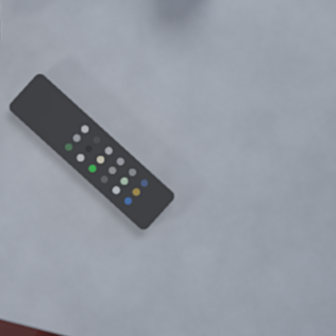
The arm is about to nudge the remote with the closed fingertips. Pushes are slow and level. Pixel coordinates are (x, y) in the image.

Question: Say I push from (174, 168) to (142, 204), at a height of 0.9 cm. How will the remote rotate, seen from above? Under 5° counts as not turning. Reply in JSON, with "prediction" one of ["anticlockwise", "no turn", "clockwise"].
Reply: {"prediction": "clockwise"}
